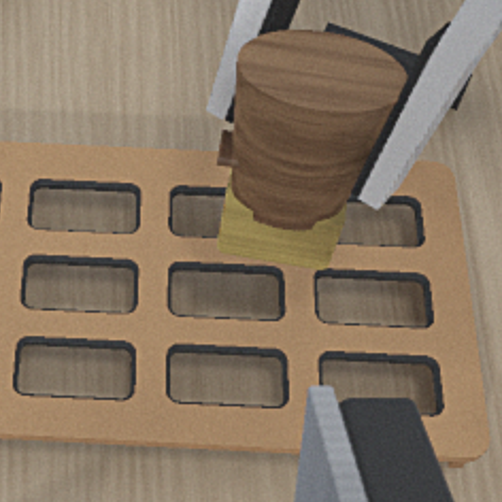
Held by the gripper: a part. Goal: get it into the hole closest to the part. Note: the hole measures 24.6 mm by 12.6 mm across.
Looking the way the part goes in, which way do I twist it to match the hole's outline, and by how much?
Counterclockwise, 8.3°
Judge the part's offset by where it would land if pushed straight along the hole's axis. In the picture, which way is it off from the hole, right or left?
right
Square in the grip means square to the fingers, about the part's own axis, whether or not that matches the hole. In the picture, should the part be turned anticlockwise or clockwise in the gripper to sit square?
clockwise
